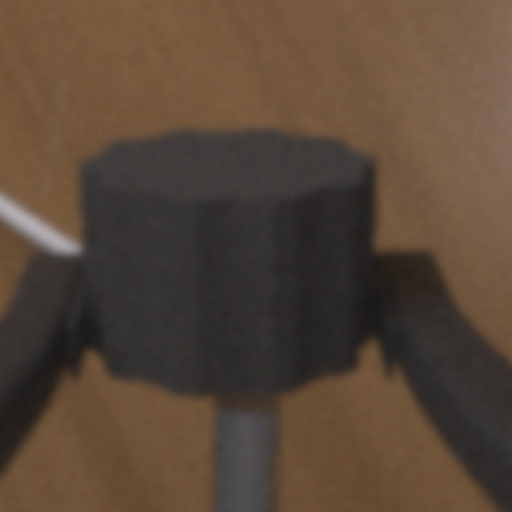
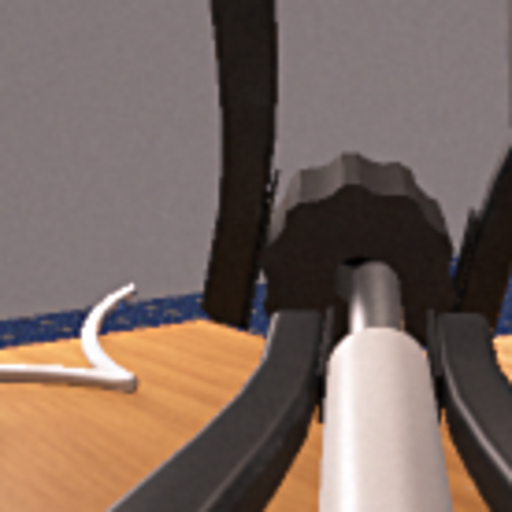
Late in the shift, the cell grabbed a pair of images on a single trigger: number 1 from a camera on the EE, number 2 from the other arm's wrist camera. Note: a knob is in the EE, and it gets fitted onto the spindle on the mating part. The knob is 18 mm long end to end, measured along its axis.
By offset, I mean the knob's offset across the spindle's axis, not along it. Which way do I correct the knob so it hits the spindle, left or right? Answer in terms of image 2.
right
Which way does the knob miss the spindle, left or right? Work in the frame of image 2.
left
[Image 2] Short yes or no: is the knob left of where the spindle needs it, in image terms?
Yes
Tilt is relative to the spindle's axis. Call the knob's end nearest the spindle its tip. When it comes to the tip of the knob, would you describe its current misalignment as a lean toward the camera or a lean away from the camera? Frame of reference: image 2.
Away
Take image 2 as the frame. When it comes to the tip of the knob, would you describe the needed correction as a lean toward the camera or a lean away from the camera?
Toward
